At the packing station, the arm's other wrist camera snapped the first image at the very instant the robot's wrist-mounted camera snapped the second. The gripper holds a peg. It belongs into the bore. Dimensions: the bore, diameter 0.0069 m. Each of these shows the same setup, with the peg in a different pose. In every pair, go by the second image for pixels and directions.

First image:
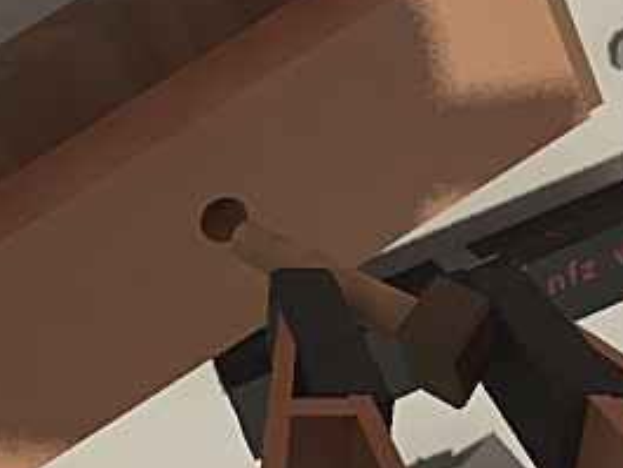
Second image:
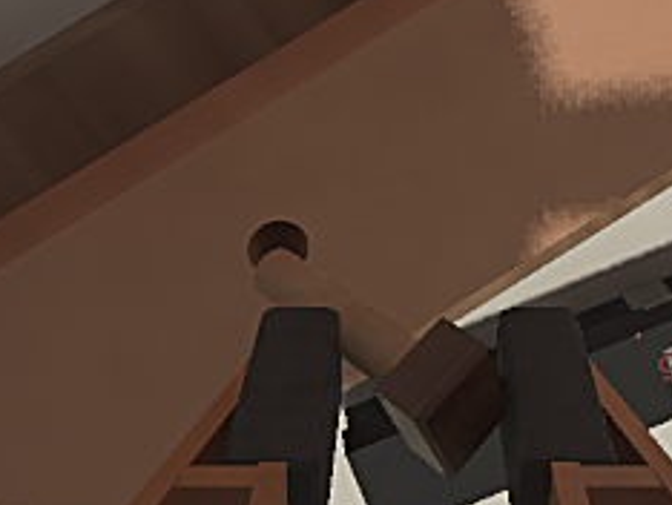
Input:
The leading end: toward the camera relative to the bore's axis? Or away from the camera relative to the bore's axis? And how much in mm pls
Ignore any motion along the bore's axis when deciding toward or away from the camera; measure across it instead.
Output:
Toward, 2.2 mm

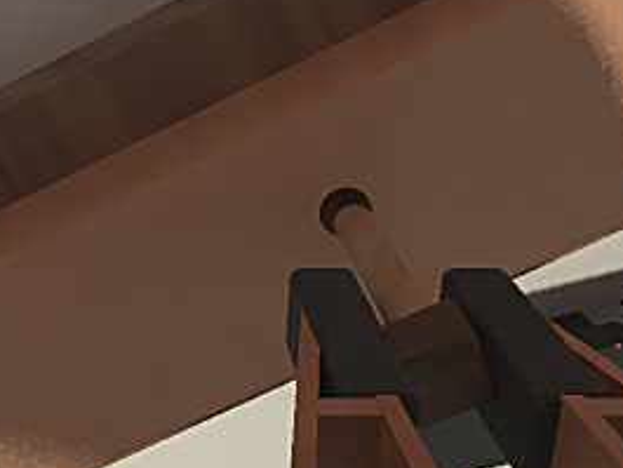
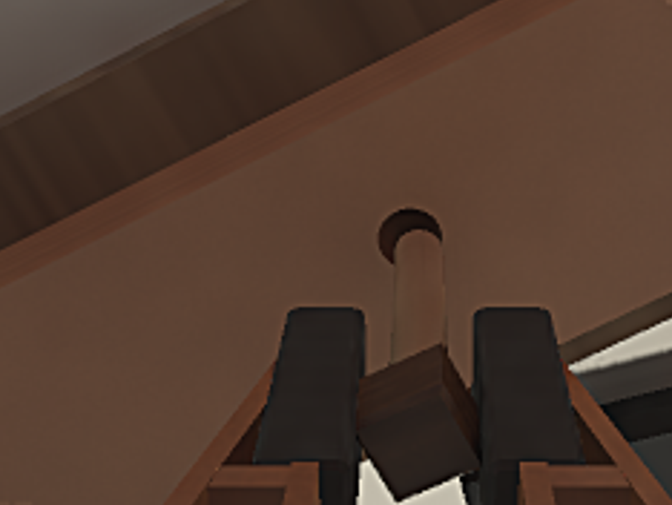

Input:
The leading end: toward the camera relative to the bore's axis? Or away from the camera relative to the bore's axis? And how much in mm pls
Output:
Away, 1.3 mm
